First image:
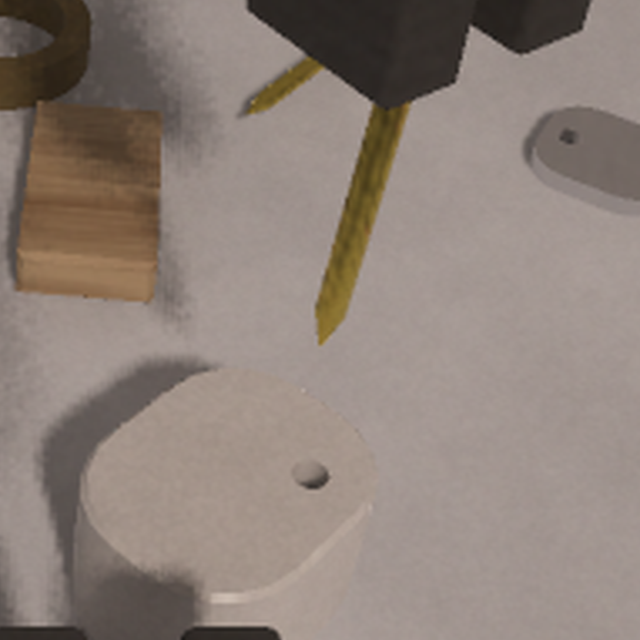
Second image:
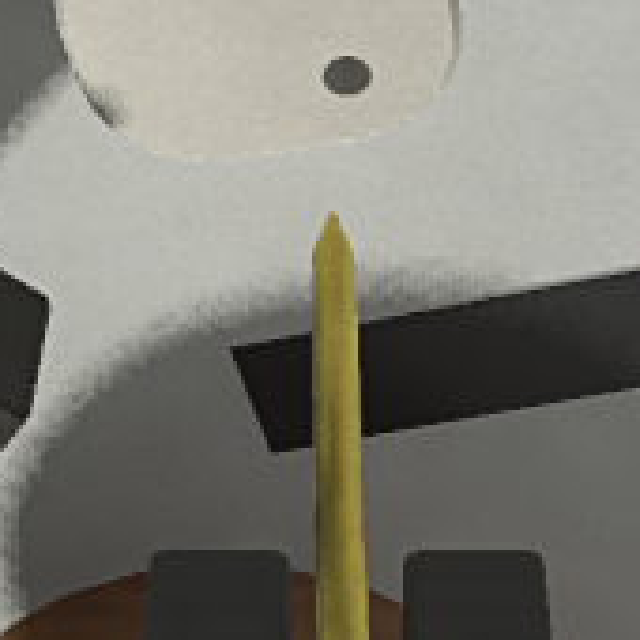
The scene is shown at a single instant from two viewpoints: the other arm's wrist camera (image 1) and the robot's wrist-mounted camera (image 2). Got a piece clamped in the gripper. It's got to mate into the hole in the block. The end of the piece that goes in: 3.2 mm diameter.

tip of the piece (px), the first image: [320, 344]
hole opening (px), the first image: [310, 474]
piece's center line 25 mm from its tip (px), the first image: [377, 152]
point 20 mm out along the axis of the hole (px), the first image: [342, 344]
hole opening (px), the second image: [347, 76]
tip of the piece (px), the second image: [331, 213]
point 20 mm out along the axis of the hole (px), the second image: [348, 236]
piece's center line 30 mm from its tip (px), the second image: [339, 532]
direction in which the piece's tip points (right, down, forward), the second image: [-0.02, -0.62, 0.78]
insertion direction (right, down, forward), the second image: [-0.01, -0.59, 0.81]
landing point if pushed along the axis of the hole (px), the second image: [331, 60]
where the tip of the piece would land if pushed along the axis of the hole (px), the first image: [291, 469]
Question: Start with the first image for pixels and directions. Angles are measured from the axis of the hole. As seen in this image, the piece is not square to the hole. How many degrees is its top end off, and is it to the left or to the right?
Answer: 2 degrees, to the right
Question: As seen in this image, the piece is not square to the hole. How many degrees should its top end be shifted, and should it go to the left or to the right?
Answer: 2 degrees, to the left
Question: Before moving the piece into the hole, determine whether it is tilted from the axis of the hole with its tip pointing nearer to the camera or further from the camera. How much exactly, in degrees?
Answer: further, 1°
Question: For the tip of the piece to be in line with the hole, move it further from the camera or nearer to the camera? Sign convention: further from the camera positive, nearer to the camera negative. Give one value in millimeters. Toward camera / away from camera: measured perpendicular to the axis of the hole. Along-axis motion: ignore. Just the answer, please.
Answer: -0.1
